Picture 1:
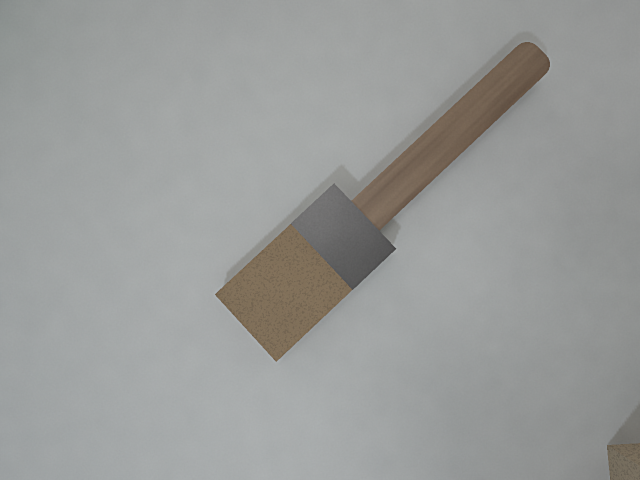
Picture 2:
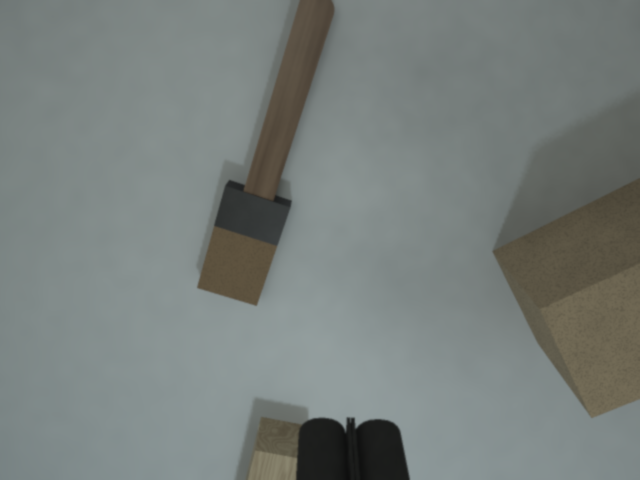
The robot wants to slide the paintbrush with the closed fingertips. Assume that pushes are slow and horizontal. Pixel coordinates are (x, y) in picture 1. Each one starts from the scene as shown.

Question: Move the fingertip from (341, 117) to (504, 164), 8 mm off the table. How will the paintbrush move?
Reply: It slides, and turns clockwise by about 25° (seen from above).

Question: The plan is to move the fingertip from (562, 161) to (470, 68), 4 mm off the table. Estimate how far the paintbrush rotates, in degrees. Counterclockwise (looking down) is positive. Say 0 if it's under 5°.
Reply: 19

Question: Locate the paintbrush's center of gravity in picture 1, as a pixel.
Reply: (369, 212)

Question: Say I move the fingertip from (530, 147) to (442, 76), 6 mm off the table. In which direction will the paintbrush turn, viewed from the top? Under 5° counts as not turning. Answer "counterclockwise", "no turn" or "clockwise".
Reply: counterclockwise

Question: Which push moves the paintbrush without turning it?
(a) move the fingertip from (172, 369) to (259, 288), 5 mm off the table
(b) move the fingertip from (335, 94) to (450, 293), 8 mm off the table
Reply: (a)

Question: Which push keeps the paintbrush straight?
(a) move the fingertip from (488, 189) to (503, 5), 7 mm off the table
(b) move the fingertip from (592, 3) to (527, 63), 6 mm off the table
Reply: (b)

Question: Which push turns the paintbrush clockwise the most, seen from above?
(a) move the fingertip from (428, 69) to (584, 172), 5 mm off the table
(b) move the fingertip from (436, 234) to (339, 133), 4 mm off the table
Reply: (a)
